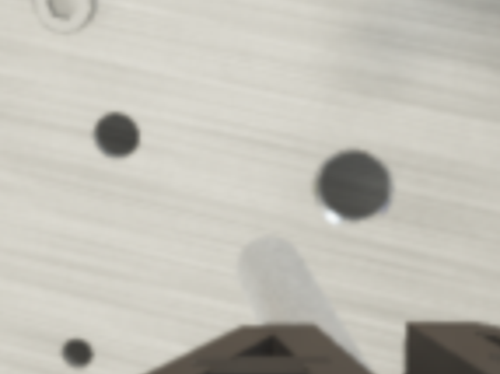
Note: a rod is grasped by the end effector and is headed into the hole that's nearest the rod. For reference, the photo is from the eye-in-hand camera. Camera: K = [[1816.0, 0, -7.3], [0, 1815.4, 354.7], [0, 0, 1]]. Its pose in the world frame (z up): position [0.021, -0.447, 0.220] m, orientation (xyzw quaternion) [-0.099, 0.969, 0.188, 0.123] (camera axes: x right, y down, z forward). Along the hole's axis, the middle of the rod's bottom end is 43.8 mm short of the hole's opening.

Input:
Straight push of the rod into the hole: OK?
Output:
Not yet. Tilt the rod's rear end 13.1 deg left and 8.7 deg away from the camera, pivoting on its tip. Shift the rod 4.5 mm right and 3.3 mm away from the camera. Then guide it straight in.
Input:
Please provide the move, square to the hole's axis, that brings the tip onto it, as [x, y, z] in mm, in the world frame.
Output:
[-3.8, 4.0, 0.0]
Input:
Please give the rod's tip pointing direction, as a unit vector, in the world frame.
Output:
[0.25, 0.11, -0.96]
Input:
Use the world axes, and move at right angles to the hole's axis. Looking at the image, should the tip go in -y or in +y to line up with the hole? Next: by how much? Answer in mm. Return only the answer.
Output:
4.0 mm +y
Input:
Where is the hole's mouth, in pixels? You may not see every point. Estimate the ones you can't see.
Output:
[353, 188]
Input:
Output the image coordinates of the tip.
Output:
[268, 266]
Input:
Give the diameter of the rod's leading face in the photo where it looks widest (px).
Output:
51
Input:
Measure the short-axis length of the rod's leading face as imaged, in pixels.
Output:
48
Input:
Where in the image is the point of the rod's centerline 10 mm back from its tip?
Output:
[284, 297]
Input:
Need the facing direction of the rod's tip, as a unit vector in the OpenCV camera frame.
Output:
[0.02, -0.29, 0.96]
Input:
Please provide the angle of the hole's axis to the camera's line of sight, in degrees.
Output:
15.8
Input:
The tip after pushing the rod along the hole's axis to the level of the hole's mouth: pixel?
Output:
[326, 144]
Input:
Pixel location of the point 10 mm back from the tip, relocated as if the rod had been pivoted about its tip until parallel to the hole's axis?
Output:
[250, 303]
